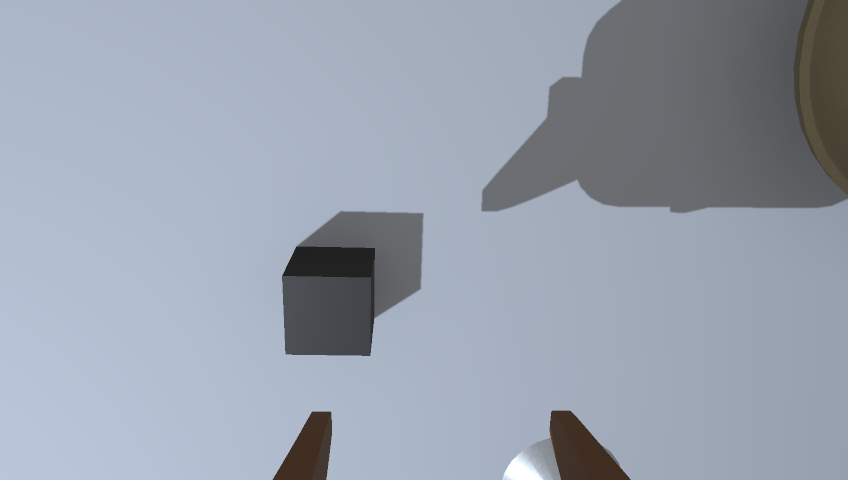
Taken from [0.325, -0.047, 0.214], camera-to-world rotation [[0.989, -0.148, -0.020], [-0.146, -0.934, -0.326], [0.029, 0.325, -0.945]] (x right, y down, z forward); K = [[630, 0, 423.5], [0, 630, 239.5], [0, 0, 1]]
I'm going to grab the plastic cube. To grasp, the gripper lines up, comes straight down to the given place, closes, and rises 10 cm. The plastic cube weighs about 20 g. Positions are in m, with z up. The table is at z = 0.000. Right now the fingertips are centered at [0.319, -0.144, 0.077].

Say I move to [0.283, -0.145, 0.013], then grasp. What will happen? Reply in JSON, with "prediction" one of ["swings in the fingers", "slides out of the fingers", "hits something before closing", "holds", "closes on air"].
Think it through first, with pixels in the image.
Open fingertips: [250, 330] and [409, 330]
Their height above the table: 0.013 m
Way in: clear.
The fingers overlap it by 0.015 m from their tips.
Width at the pads: 0.027 m
Once gripped, the pads press on it head-on.
Weight: about 20 g
Center of mass: [332, 299], 0.013 m horizontally from the middle of where it's gripped
The pads can hold that.
Answer: {"prediction": "holds"}

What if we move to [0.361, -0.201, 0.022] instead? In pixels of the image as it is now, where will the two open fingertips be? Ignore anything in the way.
[490, 447] and [642, 446]

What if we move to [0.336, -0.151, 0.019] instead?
[401, 332] and [562, 332]

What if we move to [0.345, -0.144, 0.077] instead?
[430, 407] and [649, 406]

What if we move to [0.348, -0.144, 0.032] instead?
[434, 324] and [606, 324]

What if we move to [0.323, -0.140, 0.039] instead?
[355, 334] and [535, 334]

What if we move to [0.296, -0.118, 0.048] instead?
[245, 296] and [440, 296]

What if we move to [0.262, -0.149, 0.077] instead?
[116, 470] and [333, 468]
